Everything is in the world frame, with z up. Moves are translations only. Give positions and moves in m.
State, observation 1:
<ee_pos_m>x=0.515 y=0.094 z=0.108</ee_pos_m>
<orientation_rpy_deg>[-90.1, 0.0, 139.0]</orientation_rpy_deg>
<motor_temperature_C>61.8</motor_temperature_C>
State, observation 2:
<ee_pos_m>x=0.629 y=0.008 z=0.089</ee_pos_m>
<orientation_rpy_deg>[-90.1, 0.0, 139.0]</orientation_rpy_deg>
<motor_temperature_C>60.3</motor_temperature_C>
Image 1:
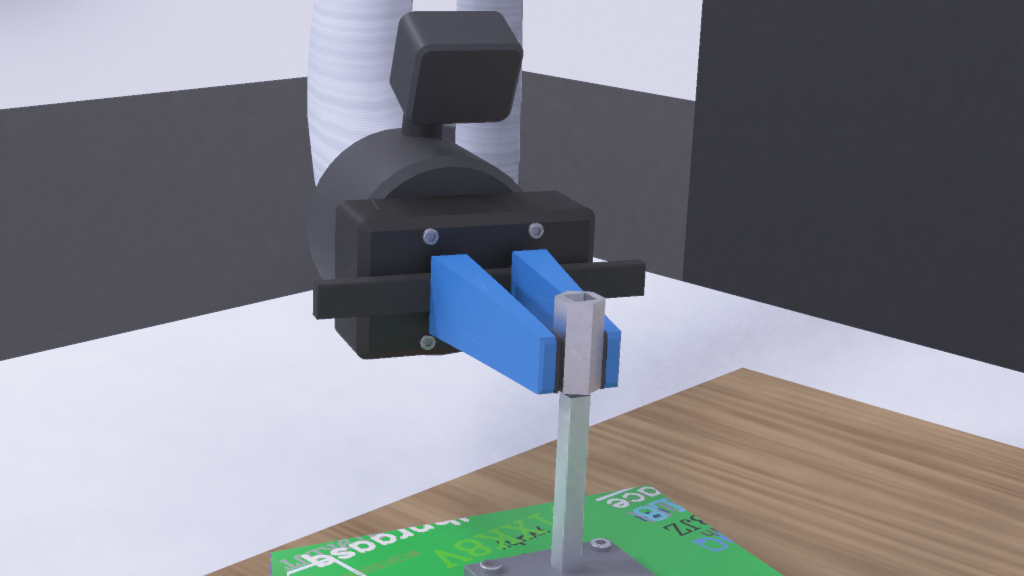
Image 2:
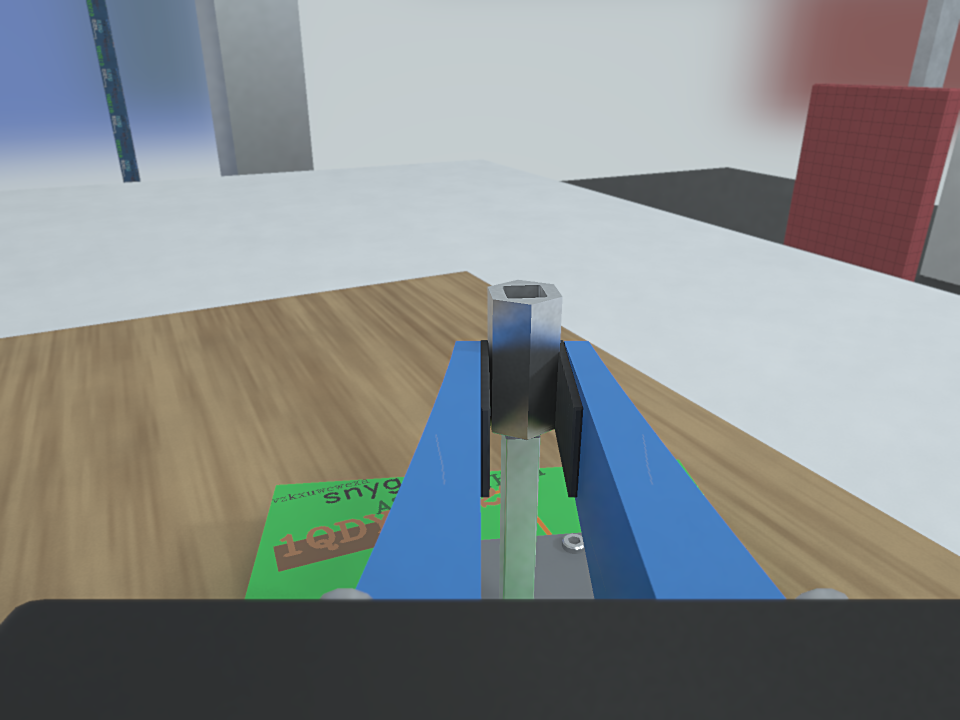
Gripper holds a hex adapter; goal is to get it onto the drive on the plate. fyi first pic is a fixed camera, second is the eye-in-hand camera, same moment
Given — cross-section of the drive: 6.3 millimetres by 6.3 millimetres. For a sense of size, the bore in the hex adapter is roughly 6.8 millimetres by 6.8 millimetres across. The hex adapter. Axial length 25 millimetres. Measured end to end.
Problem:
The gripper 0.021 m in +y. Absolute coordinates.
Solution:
x=0.629 y=0.029 z=0.089

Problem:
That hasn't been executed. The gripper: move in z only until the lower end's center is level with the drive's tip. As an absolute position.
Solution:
x=0.629 y=0.008 z=0.087

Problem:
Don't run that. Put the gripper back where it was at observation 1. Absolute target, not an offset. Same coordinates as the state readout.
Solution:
x=0.515 y=0.094 z=0.108
